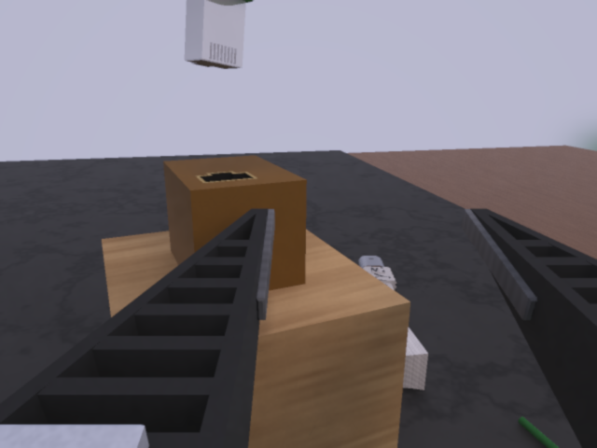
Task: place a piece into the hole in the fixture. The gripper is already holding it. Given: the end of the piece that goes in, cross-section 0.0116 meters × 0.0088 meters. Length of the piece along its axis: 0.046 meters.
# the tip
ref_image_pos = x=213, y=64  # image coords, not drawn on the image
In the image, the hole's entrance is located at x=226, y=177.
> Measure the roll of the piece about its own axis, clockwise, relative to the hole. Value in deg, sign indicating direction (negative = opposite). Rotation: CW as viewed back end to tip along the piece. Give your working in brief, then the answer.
Across its tip, its midline runs from x=192, y=60 to x=233, y=68
Matched to the hole, that would run from x=188, y=61 to x=237, y=68
So it's rolled about 24° anticlockwise
Final answer: -24

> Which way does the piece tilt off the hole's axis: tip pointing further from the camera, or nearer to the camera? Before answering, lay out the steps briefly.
Tip at x=213, y=64
10 mm back along its center line: x=215, y=18
If it were straight, that would be at x=211, y=17
The difference has a component of 0.6 px further from the camera
At about 0.5 px/mm, that's 0.6 / 0.5 = 1.2 mm
Its back end leans asin(1.2 / 10) = 7° that way, so its tip points nearer to the camera
Final answer: Nearer

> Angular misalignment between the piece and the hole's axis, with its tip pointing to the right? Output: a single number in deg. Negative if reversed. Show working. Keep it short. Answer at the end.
Tip at x=213, y=64
10 mm back along its center line: x=215, y=18
If it were straight, that would be at x=211, y=17
The difference has a component of 4.2 px to the right
At about 4.49 px/mm, that's 4.2 / 4.49 = 0.9 mm
Its back end leans asin(0.9 / 10) = 5° that way, so its tip points to the left
Final answer: -5

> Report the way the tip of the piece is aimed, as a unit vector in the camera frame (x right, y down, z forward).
[-0.08, 0.98, 0.19]

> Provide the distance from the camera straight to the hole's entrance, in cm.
11.8 cm

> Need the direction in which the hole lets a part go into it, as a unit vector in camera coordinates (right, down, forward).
[-0.01, 0.95, 0.31]

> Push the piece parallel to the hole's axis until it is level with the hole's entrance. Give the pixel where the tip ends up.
x=219, y=177

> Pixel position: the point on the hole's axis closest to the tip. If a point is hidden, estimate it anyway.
x=221, y=64
